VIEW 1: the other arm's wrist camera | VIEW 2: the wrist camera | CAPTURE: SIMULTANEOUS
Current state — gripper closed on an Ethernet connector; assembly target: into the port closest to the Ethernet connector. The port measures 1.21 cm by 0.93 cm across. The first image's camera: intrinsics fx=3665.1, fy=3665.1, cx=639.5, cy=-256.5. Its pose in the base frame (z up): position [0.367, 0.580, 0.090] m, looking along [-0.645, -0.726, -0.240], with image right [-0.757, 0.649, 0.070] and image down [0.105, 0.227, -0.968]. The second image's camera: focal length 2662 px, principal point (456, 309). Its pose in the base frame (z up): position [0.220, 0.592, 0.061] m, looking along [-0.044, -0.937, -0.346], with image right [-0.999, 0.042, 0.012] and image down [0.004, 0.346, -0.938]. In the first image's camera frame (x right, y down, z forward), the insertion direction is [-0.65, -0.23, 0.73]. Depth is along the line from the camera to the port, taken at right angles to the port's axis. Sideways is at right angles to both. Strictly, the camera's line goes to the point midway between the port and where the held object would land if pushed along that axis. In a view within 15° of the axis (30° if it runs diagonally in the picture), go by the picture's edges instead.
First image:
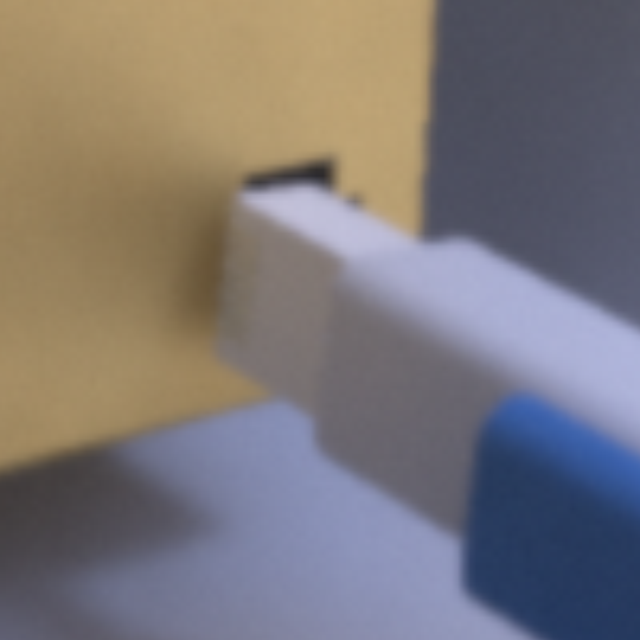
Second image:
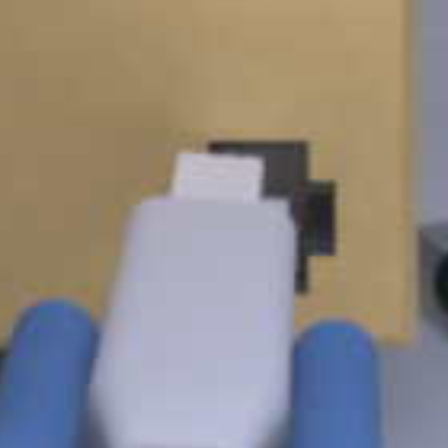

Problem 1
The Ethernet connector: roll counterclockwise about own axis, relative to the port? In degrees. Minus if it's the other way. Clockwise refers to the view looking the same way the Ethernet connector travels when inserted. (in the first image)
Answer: -5
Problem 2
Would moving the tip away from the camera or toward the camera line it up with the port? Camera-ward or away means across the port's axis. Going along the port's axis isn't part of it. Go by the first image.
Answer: Away
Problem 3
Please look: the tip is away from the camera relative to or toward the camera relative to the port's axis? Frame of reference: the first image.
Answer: Toward
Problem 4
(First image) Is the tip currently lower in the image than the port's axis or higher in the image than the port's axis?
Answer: Lower
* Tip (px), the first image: (261, 269)
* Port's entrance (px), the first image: (285, 254)
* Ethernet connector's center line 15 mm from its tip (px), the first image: (393, 346)
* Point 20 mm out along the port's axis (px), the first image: (464, 355)
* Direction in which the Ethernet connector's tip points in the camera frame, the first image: [-0.65, -0.23, 0.73]
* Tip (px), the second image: (216, 223)
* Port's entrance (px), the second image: (259, 218)
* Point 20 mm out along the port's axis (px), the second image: (251, 304)
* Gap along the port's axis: 1.8 mm
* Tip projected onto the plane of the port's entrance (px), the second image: (217, 216)
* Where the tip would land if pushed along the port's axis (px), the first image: (246, 260)
